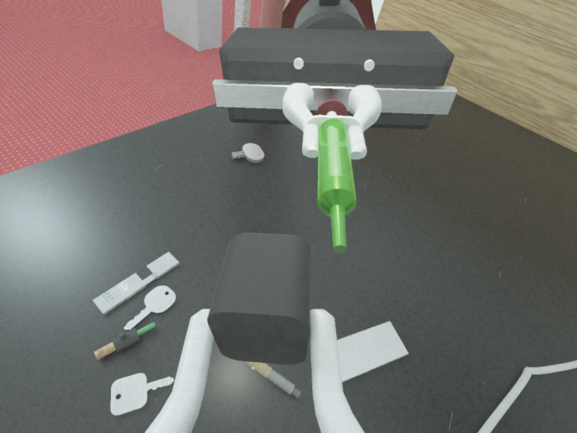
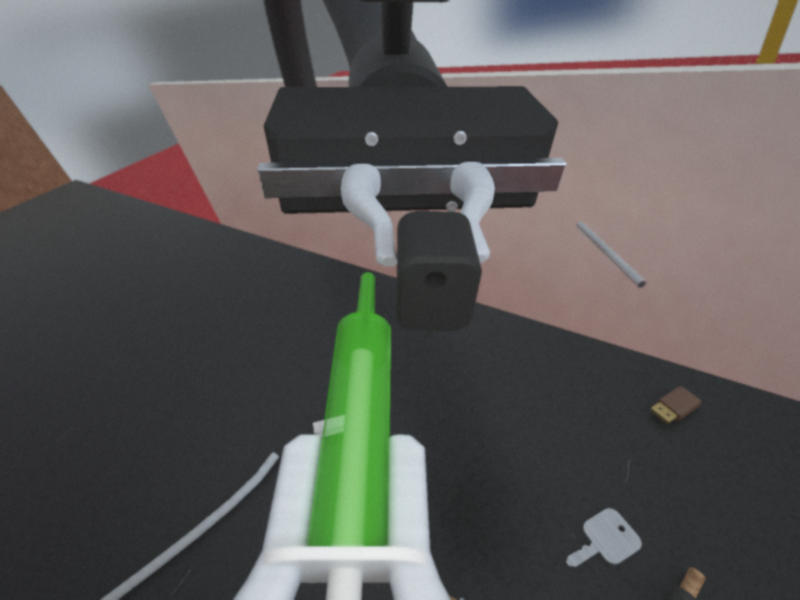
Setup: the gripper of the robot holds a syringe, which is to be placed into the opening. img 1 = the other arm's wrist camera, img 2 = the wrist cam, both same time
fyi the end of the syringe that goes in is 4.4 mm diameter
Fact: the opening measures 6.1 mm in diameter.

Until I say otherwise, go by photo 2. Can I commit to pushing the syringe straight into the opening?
No. Shift the syringe 17.9 mm to the right and 1.5 mm further from the camera. Then guide it straight in.
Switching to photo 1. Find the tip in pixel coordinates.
(339, 249)
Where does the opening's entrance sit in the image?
(274, 247)
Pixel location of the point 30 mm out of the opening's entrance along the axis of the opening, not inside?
(283, 181)
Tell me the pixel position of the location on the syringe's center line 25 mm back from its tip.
(336, 190)
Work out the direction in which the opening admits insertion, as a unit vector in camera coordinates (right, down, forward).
[-0.07, 0.70, -0.71]
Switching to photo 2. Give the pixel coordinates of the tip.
(368, 277)
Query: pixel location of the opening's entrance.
(435, 280)
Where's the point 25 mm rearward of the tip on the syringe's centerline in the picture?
(362, 352)
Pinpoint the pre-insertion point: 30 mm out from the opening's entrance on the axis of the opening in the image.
(446, 372)
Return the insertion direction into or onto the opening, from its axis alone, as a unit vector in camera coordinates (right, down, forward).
[-0.01, -0.69, 0.72]
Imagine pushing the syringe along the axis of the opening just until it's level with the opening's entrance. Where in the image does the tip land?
(368, 277)
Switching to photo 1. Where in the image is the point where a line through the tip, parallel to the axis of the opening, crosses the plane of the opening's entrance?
(339, 249)
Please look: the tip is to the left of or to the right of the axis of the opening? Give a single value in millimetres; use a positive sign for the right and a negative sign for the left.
+18.0
